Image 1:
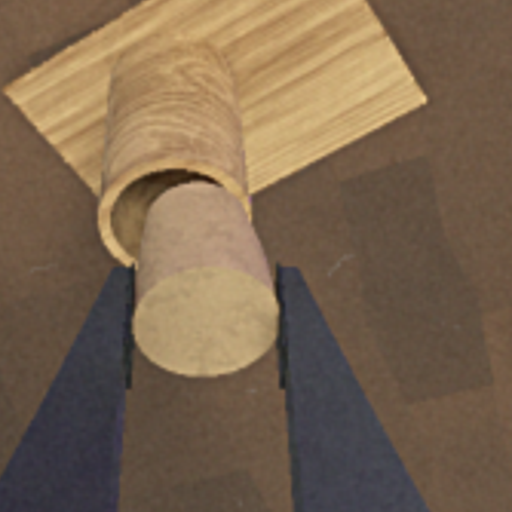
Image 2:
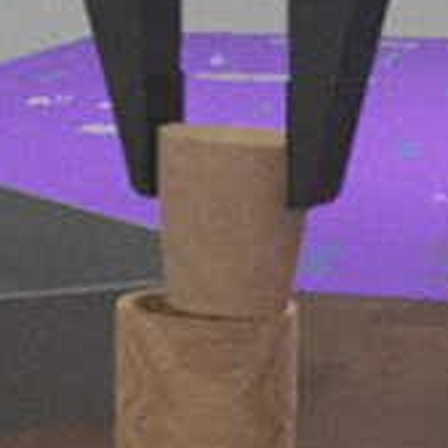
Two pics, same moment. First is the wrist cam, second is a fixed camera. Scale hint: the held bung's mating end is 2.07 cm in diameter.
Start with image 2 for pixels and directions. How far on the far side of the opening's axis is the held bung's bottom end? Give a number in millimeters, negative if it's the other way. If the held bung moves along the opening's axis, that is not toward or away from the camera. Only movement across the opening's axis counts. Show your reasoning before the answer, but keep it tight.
Image 2: leading end at [227, 303], opening at [206, 304]
Image 1: leading end at [196, 224], opening at [174, 221]
Let g be the gap along the axis, d the offset away from image 2's camera, and s the offset to the right in image 2
s ≈ 2.9 mm
In image 2 it looks 0.1 mm out along the axis: 0.98 g + 0.19 d = 0.1
In image 1 it looks 0.5 mm out along the axis: 0.62 g - 0.67 d - 0.41 s = 0.5
Solving: g = 0.5 mm, d = -2.1 mm
So: -2.1
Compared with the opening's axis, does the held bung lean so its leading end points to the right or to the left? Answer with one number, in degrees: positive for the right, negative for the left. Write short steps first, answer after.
Leading end at [227, 303]
20 mm back along its center line: [235, 163]
If it were straight, that would be at [229, 163]
The difference has a component of 6.3 px to the right
At about 7.23 px/mm, that's 6.3 / 7.23 = 0.9 mm
Its tail end leans asin(0.9 / 20) = 3° that way, so its leading end points to the left
So: -3
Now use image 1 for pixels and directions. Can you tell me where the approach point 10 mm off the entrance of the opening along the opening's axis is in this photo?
[175, 260]
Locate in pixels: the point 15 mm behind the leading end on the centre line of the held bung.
[202, 283]
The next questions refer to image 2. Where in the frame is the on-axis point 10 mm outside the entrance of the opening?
[207, 234]
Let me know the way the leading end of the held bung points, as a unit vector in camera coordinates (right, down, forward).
[-0.04, 0.99, 0.12]
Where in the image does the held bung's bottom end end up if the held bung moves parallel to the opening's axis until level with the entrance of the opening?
[227, 307]
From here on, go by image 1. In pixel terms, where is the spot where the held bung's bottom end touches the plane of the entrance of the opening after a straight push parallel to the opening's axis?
[196, 222]
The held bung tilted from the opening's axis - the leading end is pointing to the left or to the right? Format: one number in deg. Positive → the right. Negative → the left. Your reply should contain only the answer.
-2
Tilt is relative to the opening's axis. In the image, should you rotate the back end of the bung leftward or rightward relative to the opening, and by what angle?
Leftward, 2°
